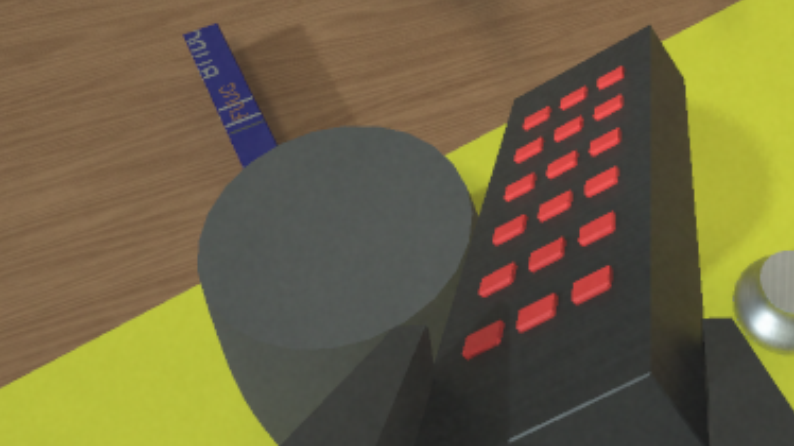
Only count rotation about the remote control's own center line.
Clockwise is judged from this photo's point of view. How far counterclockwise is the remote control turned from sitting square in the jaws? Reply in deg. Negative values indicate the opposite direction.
29
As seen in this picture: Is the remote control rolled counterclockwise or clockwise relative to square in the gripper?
Counterclockwise
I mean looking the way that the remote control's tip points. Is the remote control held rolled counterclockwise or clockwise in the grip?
Counterclockwise
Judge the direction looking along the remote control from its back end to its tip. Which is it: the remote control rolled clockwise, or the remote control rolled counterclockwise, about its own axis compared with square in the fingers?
Counterclockwise
